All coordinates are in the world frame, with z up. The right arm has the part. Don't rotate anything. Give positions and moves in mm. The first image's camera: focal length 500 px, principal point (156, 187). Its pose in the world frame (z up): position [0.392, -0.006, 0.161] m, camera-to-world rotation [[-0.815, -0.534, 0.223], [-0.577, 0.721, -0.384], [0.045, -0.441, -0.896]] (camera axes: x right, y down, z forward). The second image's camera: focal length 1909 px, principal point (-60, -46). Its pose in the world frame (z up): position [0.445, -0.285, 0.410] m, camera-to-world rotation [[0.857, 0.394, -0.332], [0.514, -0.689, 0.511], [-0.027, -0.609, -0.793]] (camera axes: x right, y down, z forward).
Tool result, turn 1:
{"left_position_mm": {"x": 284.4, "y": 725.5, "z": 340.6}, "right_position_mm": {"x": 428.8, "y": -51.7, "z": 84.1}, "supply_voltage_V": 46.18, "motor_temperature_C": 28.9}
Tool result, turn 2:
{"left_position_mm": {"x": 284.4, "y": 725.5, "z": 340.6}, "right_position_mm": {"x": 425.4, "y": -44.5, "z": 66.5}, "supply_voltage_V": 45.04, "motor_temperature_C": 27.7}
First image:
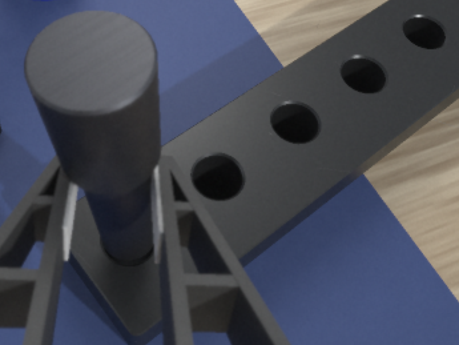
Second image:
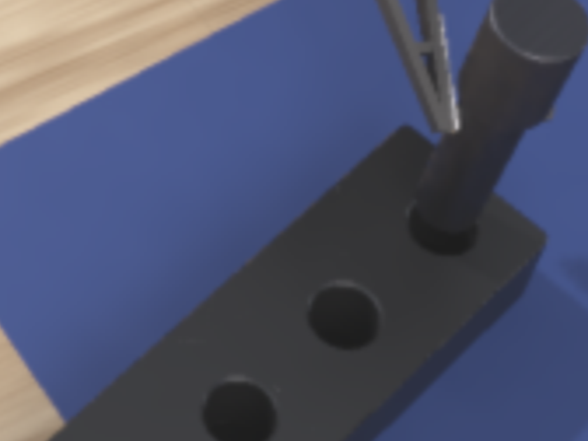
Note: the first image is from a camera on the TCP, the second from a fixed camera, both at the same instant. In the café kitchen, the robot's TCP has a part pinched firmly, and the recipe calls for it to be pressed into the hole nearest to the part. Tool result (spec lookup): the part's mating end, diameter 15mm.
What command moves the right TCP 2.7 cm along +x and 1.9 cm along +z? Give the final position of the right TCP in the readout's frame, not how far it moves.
{"x": 452.4, "y": -44.5, "z": 85.5}
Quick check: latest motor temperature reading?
27.7 C
